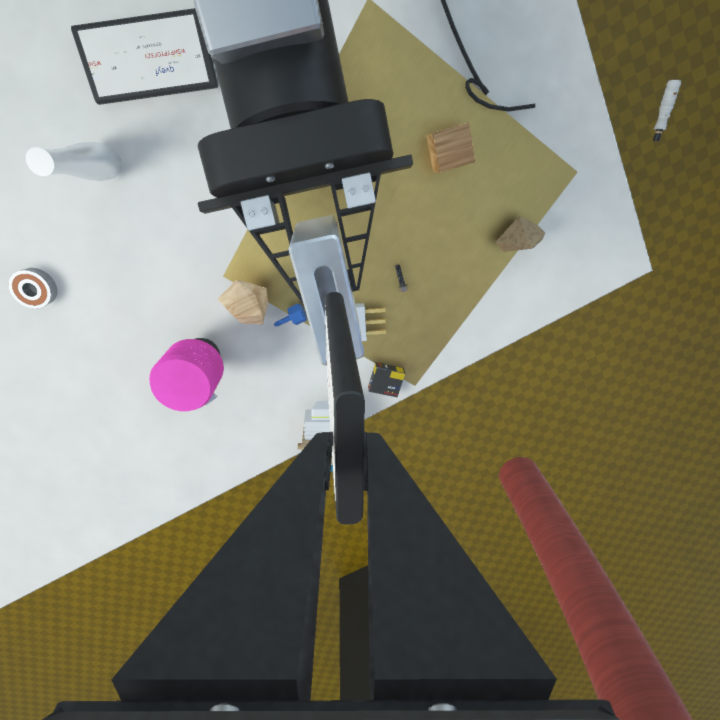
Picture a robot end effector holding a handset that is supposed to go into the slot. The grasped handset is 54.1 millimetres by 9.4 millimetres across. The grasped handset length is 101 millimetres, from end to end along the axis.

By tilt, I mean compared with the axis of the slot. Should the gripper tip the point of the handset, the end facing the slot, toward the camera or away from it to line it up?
Toward the camera

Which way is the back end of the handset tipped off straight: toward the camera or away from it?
The back end is tipped toward the camera.

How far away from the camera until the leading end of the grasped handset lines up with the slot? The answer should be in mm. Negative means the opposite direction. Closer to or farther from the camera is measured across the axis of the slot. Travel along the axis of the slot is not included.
-4.7

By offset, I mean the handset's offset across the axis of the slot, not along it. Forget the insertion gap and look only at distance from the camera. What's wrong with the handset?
Too far from the camera.

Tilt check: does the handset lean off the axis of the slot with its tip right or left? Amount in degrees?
left, 2 deg

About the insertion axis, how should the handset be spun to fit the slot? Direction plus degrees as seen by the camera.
CCW 12°

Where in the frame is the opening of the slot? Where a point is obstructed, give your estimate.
(332, 313)

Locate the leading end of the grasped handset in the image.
(335, 341)

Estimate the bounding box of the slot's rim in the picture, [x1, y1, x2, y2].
[314, 266, 349, 354]

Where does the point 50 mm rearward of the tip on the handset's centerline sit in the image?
(340, 387)

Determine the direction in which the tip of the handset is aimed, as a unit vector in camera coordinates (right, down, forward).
[-0.11, -0.44, 0.89]

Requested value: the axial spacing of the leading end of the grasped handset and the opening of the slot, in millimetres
28.5 mm

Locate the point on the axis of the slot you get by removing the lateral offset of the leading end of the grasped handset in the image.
(333, 333)

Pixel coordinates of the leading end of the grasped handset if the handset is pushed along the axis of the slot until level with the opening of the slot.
(334, 320)

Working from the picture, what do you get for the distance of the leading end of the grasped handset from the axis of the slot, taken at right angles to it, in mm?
4.7 mm
